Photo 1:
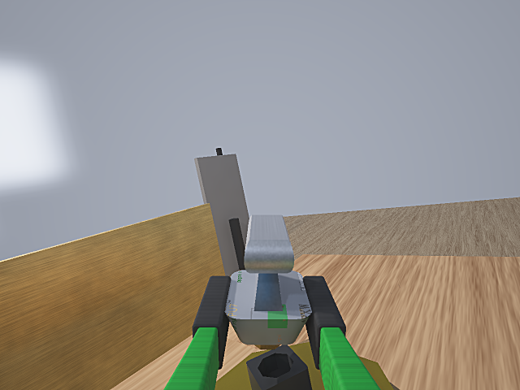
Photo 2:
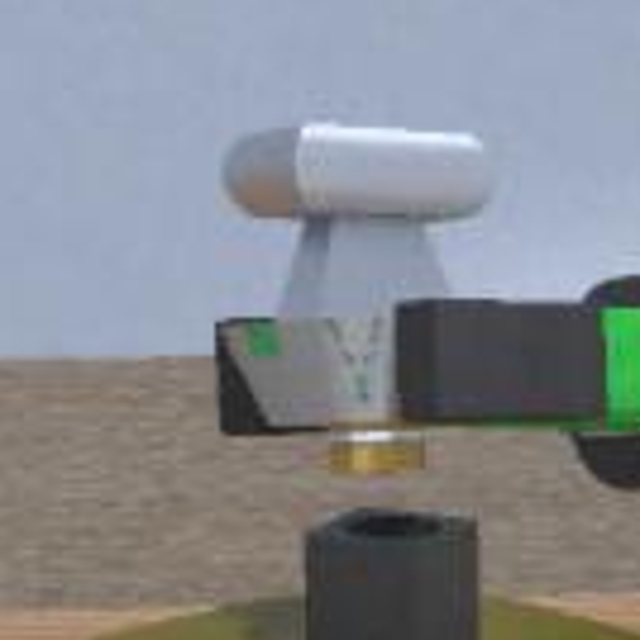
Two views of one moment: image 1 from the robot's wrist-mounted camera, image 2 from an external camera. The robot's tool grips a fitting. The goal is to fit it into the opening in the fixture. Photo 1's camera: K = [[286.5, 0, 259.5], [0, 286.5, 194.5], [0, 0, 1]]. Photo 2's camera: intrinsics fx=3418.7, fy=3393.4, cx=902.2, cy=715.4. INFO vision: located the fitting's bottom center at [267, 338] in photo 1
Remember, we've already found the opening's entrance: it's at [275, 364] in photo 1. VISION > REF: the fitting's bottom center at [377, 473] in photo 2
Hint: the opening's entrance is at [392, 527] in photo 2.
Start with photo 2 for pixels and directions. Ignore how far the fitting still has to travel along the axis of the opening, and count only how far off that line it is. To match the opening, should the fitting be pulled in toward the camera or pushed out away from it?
Pushed out
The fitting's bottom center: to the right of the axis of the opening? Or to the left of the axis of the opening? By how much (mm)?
left, 2.1 mm
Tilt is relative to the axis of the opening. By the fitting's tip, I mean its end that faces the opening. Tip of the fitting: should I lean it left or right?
Left.
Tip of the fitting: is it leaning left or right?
Right.
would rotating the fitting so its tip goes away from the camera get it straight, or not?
yes
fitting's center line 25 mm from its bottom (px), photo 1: [267, 285]
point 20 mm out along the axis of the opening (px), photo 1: [266, 319]
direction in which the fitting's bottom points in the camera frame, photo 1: [0.00, 0.98, 0.20]
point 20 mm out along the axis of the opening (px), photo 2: [390, 398]
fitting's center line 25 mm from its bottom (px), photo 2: [368, 306]
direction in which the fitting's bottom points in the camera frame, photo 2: [0.04, 1.00, 0.07]
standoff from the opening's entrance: 9.4 mm
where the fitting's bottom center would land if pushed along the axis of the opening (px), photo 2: [378, 533]
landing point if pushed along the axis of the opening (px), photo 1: [271, 358]
